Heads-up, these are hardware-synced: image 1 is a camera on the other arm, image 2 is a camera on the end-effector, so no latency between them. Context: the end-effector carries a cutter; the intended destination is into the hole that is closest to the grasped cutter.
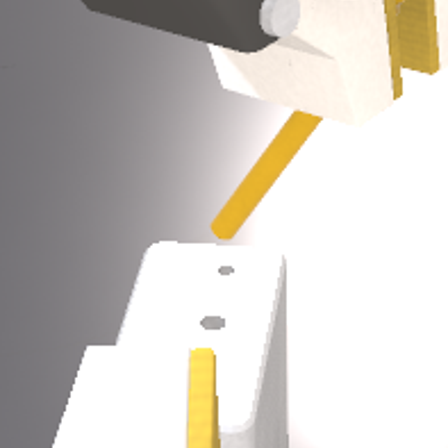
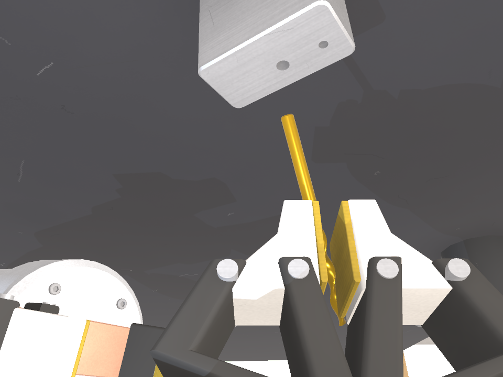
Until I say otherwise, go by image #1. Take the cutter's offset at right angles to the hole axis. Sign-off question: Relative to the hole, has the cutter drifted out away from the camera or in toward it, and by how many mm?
In toward the camera, 2 mm

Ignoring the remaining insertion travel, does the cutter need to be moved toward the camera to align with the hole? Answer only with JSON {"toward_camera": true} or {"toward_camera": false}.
{"toward_camera": false}

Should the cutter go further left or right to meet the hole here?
left

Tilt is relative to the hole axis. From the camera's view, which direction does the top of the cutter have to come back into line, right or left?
Left

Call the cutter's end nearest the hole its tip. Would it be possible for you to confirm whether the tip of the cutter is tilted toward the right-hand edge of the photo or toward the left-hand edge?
It is tilted toward the left-hand edge.

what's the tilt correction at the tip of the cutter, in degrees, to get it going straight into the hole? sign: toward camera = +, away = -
+11°

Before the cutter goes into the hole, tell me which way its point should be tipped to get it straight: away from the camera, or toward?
Toward

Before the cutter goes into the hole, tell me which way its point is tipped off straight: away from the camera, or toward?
Away
